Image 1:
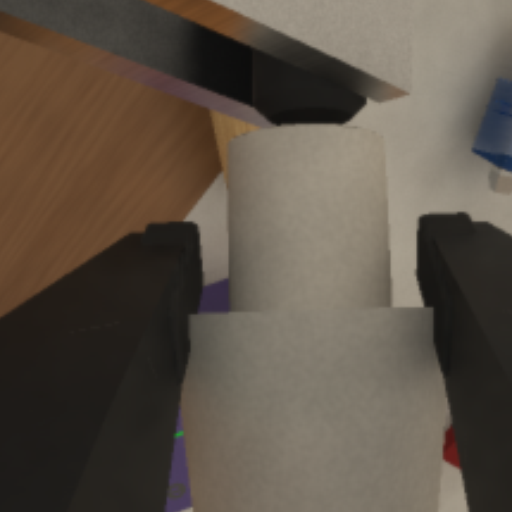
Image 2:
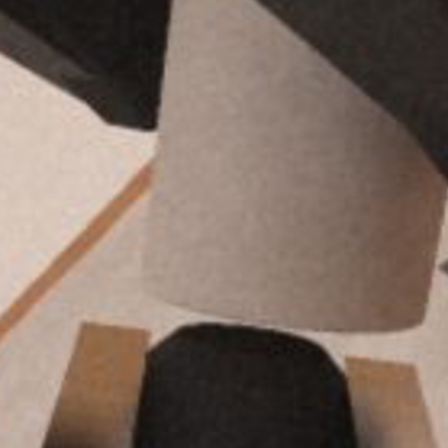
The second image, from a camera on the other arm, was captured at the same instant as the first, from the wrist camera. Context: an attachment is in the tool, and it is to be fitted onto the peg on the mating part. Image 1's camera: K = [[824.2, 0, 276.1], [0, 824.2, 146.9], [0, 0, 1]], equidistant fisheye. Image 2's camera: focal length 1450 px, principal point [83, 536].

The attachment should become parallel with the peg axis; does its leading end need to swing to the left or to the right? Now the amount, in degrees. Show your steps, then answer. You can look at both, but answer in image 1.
Leading end at [305, 143]
30 mm back along its center line: [312, 375]
If it were straight, that would be at [312, 375]
The difference has a component of 0.0 px to the right
At about 7.95 px/mm, that's 0.0 / 7.95 = 0.0 mm
Its tail end leans asin(0.0 / 30) = 0° that way
Answer: 0 degrees
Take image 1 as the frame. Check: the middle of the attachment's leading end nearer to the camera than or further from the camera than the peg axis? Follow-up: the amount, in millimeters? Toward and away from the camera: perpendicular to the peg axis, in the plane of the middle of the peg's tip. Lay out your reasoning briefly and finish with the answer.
Image 1: leading end at [305, 143], peg at [310, 118]
Image 2: leading end at [280, 302], peg at [250, 339]
Let g be the gap along the axis, d the offset away from image 1's camera, and s the offset to the right in image 1
s ≈ -0.8 mm
In image 1 it looks 3.2 mm out along the axis: 0.97 g + 0.26 d = 3.2
In image 2 it looks 1.8 mm across the axis (right is positive): 0.7 d - 0.72 s = 1.8
Solving: g = 2.8 mm, d = 1.7 mm
Answer: 1.7 mm further
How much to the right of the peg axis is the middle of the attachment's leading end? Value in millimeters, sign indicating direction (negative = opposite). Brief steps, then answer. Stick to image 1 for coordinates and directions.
Leading end at [305, 143], peg at [310, 118]
Gap along the axis ≈ 2.8 mm
Pushed straight on, it lands at [304, 122]
Its miss has a component of 5.8 px to the left
Scale that way ≈ 7.66 px/mm
Offset = 5.8 / 7.66 = 0.8 mm
Answer: -0.8
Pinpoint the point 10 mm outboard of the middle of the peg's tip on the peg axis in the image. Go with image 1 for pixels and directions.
[313, 195]
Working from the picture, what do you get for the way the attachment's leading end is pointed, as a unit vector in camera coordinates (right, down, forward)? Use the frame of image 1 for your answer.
[-0.02, -0.97, 0.23]
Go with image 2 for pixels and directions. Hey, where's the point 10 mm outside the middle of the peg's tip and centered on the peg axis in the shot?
[270, 199]
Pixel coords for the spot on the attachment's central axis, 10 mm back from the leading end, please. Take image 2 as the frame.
[301, 161]
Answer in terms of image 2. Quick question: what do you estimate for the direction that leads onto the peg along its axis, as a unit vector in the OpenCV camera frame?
[-0.11, 0.94, 0.33]
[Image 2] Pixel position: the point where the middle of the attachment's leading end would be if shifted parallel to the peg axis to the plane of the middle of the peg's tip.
[274, 340]
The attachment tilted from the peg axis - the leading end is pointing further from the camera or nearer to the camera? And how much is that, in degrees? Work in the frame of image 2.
0 degrees
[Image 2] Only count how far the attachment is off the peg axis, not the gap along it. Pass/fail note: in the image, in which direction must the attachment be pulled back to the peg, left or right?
Left
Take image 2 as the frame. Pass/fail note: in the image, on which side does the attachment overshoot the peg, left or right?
Right
